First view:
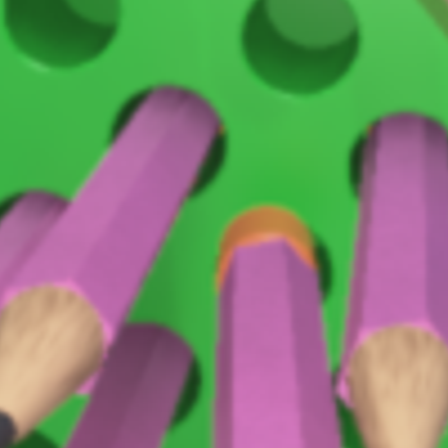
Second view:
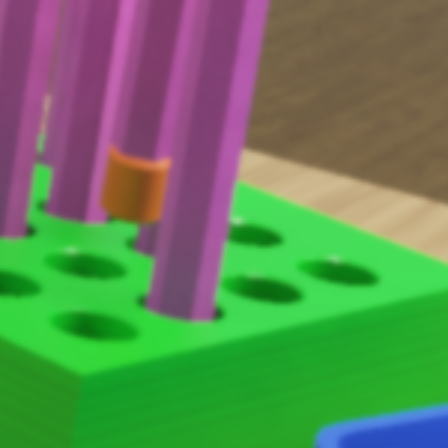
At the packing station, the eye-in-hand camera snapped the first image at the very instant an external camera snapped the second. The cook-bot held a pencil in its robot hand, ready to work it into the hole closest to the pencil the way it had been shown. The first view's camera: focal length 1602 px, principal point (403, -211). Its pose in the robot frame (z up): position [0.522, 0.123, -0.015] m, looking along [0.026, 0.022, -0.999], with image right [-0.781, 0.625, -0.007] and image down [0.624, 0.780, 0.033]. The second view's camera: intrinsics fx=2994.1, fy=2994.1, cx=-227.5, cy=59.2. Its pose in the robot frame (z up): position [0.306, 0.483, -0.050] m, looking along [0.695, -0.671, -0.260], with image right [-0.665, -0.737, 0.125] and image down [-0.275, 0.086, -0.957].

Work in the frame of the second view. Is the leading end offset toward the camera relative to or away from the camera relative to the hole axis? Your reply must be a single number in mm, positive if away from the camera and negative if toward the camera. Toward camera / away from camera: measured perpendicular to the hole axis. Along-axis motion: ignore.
1.3
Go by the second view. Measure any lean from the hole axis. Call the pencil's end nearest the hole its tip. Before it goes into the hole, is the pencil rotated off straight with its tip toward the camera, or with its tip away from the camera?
It's rotated with its tip away from the camera.
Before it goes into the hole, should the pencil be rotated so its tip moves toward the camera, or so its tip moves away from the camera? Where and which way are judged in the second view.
It should be rotated so its tip moves toward the camera.
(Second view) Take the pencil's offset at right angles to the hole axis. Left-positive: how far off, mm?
-5.4 mm
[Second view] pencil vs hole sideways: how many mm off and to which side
5.4 mm, right
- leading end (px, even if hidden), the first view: (265, 250)
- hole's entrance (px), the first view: (274, 275)
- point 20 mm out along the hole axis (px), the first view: (255, 346)
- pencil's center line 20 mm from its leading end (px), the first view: (269, 321)
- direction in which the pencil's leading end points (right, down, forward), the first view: [-0.10, -0.04, 0.99]
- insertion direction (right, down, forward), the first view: [0.01, -0.03, 1.00]
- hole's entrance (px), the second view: (84, 264)
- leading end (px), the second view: (130, 213)
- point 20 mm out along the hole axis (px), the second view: (105, 133)
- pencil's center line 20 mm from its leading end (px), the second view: (154, 87)
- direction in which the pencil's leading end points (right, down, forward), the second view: [-0.13, 0.92, 0.36]
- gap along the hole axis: 8.3 mm
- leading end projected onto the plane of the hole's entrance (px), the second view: (121, 267)
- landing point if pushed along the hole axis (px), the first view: (272, 225)
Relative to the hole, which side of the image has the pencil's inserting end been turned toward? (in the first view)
Left
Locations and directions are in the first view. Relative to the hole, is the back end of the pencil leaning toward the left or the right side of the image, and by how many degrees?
Toward the right side, 6 degrees
